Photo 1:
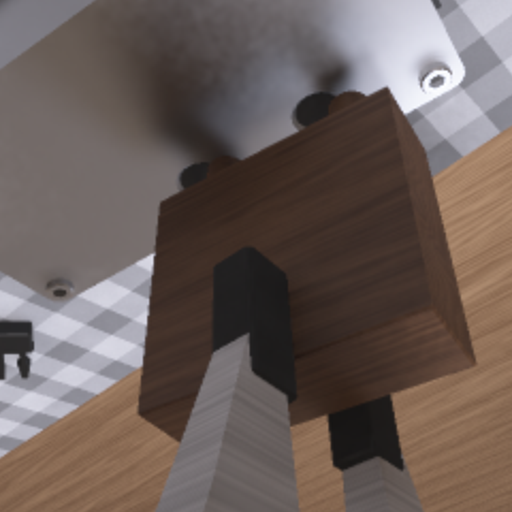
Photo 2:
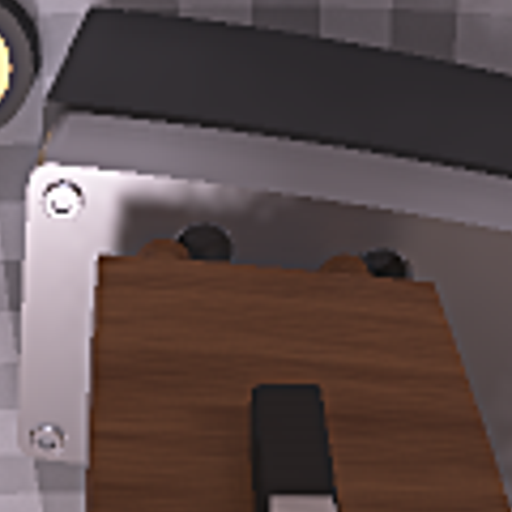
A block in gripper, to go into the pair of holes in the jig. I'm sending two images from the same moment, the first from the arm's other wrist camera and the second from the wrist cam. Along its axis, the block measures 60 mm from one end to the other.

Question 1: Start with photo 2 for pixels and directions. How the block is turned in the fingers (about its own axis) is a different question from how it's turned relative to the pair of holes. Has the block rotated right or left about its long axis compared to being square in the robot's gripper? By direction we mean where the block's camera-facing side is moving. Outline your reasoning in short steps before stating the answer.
Across its tip, its midline runs from [136, 256] to [365, 275]
Square in the fingers, that would run from [136, 268] to [368, 263]
So it's rolled about 8° right
Answer: right
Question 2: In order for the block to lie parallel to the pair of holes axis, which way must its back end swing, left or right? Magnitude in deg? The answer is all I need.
left, 2°
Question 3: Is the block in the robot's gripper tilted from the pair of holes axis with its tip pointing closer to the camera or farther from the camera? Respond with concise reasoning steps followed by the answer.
If it were straight, the block would be seen about 28° from end-on
It's seen about 38° from end-on
Its back end leans 38 - 28 = 10° farther from the camera, so its tip points closer to the camera
Answer: closer
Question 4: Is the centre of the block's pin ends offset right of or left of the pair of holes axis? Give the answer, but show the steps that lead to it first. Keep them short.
Tip at [253, 264], pair of holes at [293, 264]
Gap along the axis ≈ 1.9 mm
Pushed straight in, it lands at [253, 259]
Its miss has a component of 38.9 px left
Scale that way ≈ 6.32 px/mm
Offset = 38.9 / 6.32 = 6.2 mm
Answer: left
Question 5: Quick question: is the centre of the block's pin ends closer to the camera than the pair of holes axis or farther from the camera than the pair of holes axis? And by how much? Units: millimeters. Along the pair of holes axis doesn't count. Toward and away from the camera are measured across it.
closer, 1.8 mm
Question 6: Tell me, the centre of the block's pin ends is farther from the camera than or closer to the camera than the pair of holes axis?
closer
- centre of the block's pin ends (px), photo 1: [286, 139]
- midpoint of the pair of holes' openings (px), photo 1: [257, 148]
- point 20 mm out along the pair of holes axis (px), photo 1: [274, 221]
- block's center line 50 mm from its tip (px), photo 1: [297, 338]
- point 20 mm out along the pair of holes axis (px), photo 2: [303, 330]
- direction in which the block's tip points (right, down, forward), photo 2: [-0.07, -0.75, 0.65]
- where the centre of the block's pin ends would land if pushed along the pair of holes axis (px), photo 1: [284, 133]
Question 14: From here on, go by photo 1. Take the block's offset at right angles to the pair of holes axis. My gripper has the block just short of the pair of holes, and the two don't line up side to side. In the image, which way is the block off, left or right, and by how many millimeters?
Right, 6.0 mm
